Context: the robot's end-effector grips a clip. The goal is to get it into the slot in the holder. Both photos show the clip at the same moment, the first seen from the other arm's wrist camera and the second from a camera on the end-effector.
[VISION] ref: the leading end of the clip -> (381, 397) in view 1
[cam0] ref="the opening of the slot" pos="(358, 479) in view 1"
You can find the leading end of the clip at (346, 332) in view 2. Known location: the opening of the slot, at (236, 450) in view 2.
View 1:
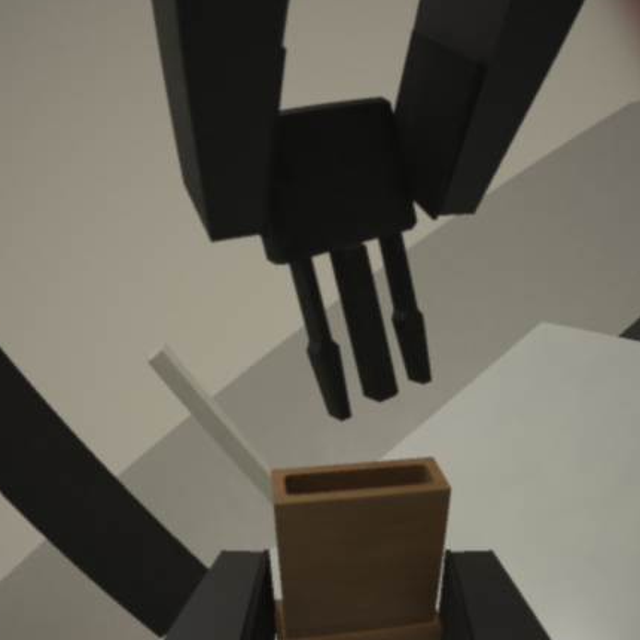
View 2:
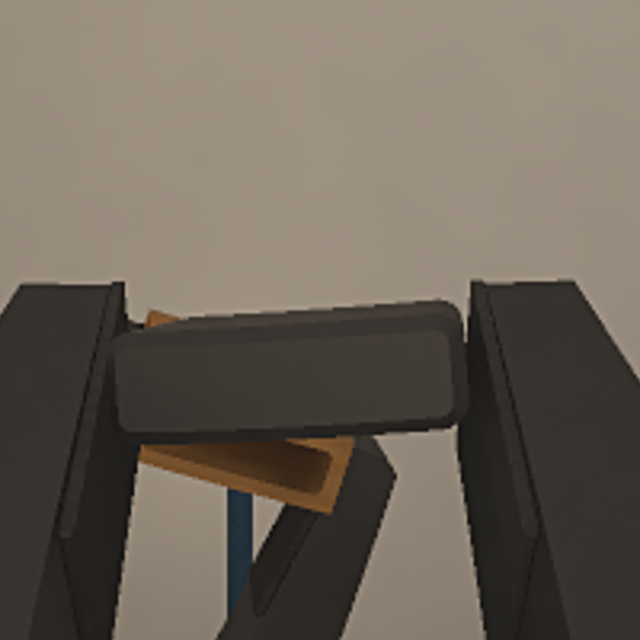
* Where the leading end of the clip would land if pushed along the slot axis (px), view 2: (342, 323)
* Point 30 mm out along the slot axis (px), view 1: (362, 256)
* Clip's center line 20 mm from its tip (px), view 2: (325, 349)
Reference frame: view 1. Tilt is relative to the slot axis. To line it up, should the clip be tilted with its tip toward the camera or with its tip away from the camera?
Tilt it 2.1° with its tip away from the camera.
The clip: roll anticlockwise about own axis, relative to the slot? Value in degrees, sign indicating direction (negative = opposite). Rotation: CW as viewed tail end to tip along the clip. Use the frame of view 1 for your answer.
21.4
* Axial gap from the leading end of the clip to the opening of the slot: 4.5 mm
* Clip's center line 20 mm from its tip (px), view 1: (353, 276)
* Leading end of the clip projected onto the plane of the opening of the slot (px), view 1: (380, 422)
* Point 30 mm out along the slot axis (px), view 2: (239, 560)
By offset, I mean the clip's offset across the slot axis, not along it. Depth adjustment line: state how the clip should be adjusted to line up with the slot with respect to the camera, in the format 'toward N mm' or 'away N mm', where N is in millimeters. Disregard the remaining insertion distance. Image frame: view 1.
toward 17.7 mm
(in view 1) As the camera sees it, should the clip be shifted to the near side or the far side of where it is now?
the near side
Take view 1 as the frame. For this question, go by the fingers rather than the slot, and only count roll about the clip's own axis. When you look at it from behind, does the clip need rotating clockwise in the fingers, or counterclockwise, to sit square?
clockwise
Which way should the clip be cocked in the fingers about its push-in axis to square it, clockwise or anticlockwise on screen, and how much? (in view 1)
clockwise, 4.0°
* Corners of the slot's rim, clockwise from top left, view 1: (283, 475), (425, 463), (435, 482), (285, 495)
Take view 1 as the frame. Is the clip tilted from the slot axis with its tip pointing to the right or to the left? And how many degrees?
13.5° right
